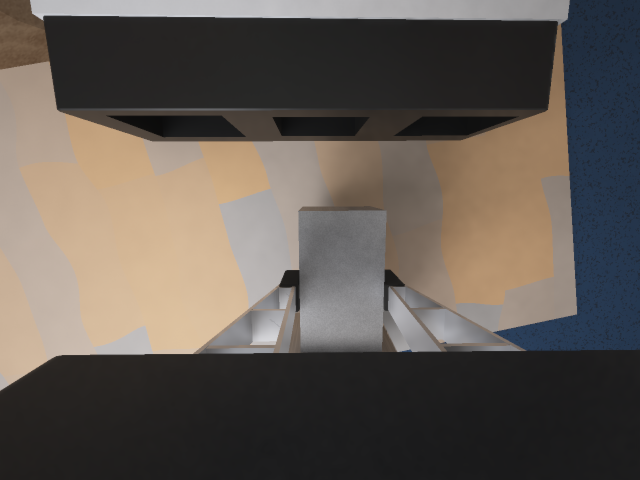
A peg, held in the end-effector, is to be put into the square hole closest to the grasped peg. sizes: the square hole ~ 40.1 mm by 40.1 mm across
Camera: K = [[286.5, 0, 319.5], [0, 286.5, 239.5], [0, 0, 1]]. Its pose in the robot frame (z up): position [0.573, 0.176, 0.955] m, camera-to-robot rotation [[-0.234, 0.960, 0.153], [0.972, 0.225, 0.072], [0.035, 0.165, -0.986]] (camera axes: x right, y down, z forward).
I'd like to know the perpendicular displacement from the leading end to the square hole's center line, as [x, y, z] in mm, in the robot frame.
[2.4, -9.6, 4.4]
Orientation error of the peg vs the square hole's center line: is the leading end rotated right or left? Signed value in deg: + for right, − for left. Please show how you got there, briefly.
Leading end at (339, 208)
50 mm back along its center line: (338, 299)
If it were straight, that would be at (339, 299)
The difference has a component of 0.4 px left
At about 1.83 px/mm, that's 0.4 / 1.83 = 0.2 mm
Its back end leans asin(0.2 / 50) = 0° that way
So: 0
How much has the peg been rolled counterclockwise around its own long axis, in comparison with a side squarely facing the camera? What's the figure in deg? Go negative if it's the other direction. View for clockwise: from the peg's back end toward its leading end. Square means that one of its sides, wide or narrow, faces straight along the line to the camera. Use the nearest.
-4
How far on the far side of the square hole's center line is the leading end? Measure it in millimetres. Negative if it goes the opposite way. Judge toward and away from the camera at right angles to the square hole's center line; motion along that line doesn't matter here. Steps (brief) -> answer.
Leading end at (339, 208), square hole at (319, 127)
Gap along the axis ≈ 38.8 mm
Pushed straight in, it lands at (339, 129)
Its miss has a component of 2.3 px away from the camera
Scale that way ≈ 0.44 px/mm
Offset = 2.3 / 0.44 = 5.2 mm
So: +5.2
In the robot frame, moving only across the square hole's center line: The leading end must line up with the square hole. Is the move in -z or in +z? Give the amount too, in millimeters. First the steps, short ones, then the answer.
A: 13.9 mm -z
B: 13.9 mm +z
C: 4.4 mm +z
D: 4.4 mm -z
Move right ≈ -9.5 mm, along [-0.24, 0.97, 0.07]
Move away from the camera ≈ -5.1 mm, along [-0.02, 0.07, -1.00]
z: -9.5 × 0.07 + -5.1 × -1.0 = 4.4 mm
So: C
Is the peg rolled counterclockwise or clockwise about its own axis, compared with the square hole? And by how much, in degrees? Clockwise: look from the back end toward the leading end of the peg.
counterclockwise, 2°
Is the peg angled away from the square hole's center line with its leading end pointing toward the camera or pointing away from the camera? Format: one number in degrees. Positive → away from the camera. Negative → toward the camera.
0
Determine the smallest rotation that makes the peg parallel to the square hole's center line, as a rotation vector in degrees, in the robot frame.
[0, 0, 0]
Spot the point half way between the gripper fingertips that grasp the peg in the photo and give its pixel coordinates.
(338, 281)
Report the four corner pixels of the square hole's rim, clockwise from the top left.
(272, 117), (369, 117), (354, 135), (281, 136)
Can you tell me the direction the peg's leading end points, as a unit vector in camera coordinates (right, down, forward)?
[0.00, -0.99, -0.17]
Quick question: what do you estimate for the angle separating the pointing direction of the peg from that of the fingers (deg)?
90°
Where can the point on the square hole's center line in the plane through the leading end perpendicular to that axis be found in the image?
(320, 209)
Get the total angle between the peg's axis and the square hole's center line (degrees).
0°
